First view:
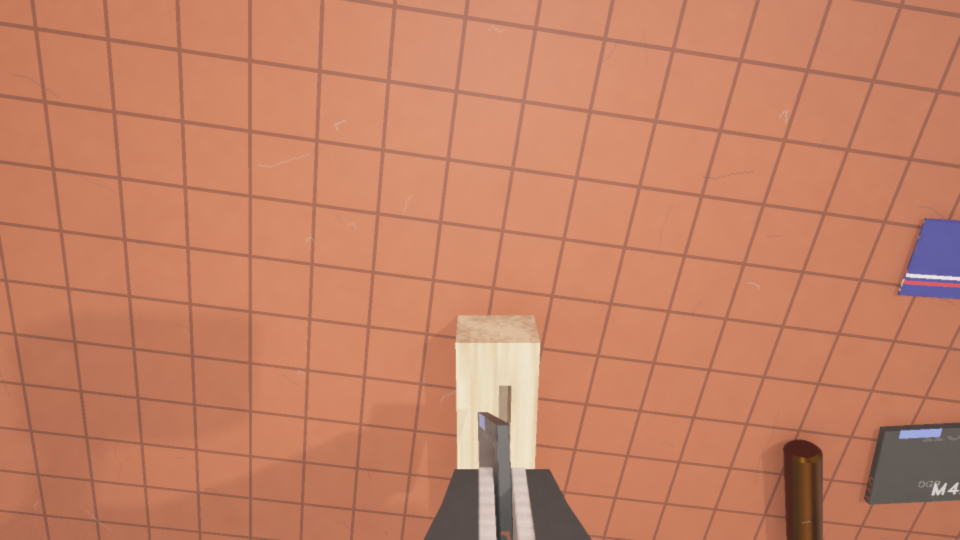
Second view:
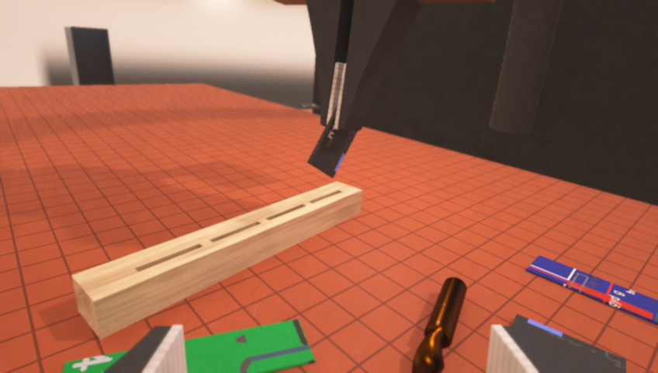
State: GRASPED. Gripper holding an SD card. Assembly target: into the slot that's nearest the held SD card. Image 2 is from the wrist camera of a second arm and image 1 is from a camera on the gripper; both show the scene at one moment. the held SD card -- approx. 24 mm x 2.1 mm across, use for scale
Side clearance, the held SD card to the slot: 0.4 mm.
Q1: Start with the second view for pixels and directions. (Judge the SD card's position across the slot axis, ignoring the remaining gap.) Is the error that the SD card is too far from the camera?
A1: Yes
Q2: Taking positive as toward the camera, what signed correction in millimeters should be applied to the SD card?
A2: +3.0 mm
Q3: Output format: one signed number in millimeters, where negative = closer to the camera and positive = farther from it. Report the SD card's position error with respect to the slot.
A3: 3.0
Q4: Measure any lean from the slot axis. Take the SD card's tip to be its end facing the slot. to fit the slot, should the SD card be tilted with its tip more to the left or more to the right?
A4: right
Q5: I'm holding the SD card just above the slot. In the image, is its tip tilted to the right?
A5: No
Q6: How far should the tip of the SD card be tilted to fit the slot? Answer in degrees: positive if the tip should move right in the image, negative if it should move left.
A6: +24°
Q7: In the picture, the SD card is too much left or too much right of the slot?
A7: Too much left
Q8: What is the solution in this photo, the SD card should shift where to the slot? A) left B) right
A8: B
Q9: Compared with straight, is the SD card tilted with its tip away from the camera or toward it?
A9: It's tilted with its tip toward the camera.
